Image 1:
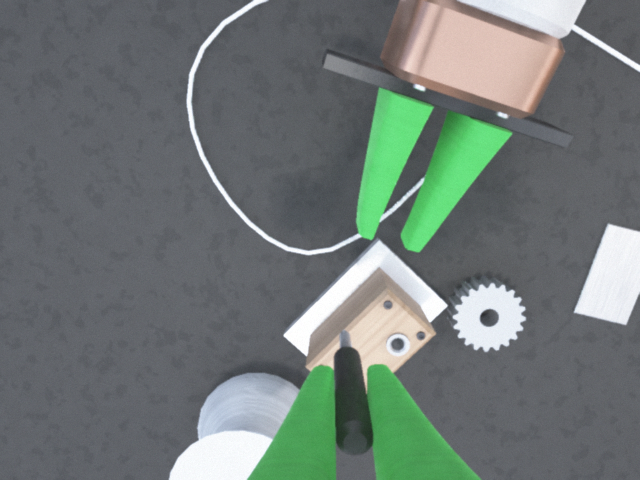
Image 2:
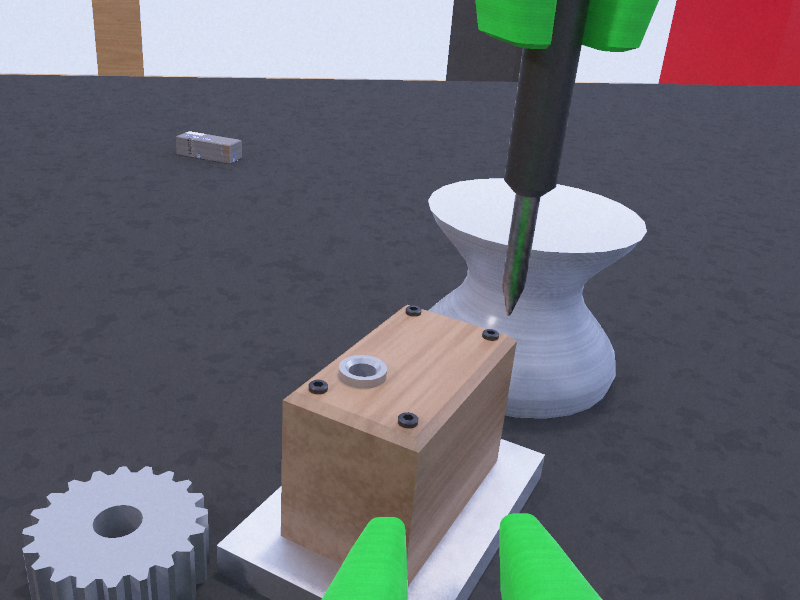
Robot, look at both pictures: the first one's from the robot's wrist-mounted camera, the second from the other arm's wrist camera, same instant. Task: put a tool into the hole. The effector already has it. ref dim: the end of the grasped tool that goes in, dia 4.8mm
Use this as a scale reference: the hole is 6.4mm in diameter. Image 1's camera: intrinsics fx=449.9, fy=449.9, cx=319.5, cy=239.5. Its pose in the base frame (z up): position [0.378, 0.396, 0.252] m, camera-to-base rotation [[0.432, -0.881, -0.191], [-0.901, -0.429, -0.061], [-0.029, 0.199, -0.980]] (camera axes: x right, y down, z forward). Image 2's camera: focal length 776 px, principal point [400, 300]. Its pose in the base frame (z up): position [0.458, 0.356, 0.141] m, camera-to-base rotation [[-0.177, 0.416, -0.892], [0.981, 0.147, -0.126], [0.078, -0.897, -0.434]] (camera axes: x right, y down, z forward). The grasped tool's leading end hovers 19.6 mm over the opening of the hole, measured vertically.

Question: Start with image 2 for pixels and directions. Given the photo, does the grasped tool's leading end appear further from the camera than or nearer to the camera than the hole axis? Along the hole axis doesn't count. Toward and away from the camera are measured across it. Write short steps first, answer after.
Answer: Image 2: tip at [508, 315], hole at [363, 367]
Image 1: tip at [344, 330], hole at [398, 345]
Let g be the gap along the axis, d the offset away from image 2's camera, and s the offset to the right in image 2
s ≈ 30.0 mm
In image 2 it looks 12.6 mm out along the axis: 0.86 g + 0.51 d - 0.05 s = 12.6
In image 1 it looks -19.9 mm across the axis (right is positive): -0.64 d - 0.77 s = -19.9
Solving: g = 19.4 mm, d = -5.0 mm
So: nearer

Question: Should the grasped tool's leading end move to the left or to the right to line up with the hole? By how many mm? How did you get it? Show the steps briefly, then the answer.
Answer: Tip at [508, 315], hole at [363, 367]
Gap along the axis ≈ 19.6 mm
Pushed straight in, it lands at [496, 394]
Its miss has a component of 135.2 px to the right
Scale that way ≈ 4.5 px/mm
Offset = 135.2 / 4.5 = 30.0 mm
So: 30.0 mm left
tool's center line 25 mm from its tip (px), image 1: [346, 354]
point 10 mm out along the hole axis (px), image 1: [401, 354]
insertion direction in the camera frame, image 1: [0.03, -0.20, 0.98]
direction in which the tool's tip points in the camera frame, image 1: [0.02, -0.16, 0.99]
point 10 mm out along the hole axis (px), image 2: [365, 328]
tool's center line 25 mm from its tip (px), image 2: [526, 202]
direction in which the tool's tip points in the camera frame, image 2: [-0.08, 0.88, 0.47]
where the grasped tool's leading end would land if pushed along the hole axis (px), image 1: [343, 313]

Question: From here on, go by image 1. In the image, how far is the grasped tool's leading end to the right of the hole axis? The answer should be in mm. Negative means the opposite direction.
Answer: -22.4
